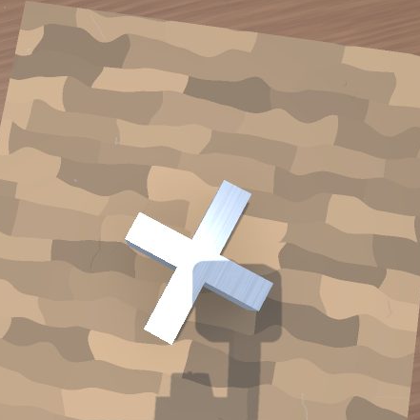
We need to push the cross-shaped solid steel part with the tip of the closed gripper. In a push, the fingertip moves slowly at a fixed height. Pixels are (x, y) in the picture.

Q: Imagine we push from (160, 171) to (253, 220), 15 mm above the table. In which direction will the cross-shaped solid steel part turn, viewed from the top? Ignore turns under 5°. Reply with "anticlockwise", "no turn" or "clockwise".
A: clockwise
